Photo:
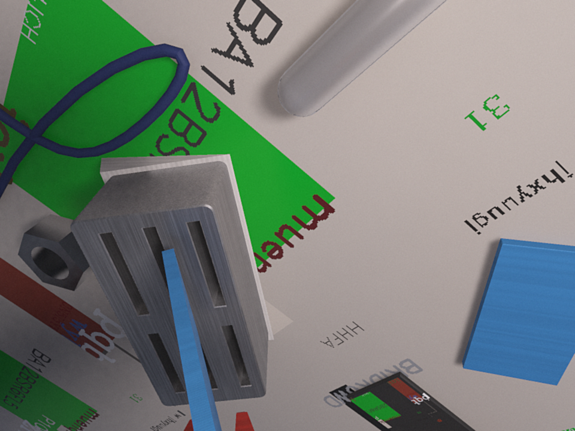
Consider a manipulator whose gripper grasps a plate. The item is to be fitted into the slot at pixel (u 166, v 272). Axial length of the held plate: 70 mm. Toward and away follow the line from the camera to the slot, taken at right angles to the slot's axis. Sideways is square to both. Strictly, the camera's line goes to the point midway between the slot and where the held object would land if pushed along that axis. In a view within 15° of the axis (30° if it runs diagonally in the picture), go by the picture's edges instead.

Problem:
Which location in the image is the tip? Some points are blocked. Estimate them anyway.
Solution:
(180, 293)

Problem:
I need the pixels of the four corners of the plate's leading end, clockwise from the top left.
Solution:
(161, 251), (173, 248), (197, 330), (187, 333)

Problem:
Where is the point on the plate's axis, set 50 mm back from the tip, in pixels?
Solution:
(208, 419)

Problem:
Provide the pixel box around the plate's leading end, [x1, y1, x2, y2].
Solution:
[161, 248, 197, 333]

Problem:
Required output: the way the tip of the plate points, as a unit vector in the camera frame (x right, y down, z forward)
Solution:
[-0.36, -0.44, 0.82]

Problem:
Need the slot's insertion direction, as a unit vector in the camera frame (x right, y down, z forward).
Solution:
[-0.01, -0.52, 0.85]

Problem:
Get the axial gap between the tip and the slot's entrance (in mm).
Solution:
5.3 mm

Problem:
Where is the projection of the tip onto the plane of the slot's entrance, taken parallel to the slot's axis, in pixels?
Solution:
(184, 283)

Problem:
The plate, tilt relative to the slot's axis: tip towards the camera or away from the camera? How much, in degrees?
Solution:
Away, 12 deg

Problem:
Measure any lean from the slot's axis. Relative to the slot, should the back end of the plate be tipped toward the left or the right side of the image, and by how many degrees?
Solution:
Toward the left side, 17 degrees

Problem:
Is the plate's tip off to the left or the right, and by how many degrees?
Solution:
The left, 17°

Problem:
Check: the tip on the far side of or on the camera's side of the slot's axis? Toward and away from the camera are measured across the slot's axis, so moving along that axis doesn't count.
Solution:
Far side

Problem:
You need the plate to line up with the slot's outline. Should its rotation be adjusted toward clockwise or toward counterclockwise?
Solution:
It should be adjusted toward counterclockwise.
